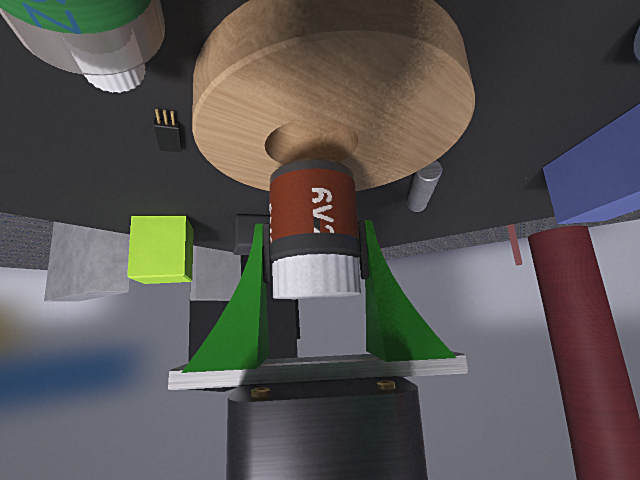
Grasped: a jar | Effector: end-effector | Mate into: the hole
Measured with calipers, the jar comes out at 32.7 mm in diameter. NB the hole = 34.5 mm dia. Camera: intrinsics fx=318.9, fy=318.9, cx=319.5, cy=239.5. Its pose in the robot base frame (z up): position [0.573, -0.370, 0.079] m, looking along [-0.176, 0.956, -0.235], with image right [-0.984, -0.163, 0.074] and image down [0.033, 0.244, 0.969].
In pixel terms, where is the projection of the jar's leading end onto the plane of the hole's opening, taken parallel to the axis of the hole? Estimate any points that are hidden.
[310, 157]
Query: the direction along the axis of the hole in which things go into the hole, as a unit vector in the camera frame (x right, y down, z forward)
[-0.07, -0.97, 0.24]
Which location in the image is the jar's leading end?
[312, 175]
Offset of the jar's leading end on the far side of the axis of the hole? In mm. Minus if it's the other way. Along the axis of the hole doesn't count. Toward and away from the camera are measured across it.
8.5
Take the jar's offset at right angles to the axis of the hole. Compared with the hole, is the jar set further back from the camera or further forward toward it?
Further back
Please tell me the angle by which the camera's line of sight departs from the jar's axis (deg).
65°
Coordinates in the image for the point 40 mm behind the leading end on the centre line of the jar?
[316, 278]
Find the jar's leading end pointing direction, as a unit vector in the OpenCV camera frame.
[-0.05, -0.97, 0.24]
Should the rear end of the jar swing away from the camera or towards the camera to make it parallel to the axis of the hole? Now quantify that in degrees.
0°
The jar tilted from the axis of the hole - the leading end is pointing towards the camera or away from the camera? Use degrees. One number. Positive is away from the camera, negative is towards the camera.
0
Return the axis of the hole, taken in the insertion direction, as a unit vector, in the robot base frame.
[0.00, 0.00, -1.00]
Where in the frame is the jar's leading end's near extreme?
[310, 157]
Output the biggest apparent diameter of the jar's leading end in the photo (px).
74 px
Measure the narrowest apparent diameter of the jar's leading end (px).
32 px
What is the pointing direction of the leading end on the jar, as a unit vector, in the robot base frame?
[-0.03, 0.00, -1.00]
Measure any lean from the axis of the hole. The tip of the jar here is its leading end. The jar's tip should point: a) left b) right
a
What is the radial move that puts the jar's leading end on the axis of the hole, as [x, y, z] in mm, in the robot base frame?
[0.8, -8.5, 0.0]
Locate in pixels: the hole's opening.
[311, 146]
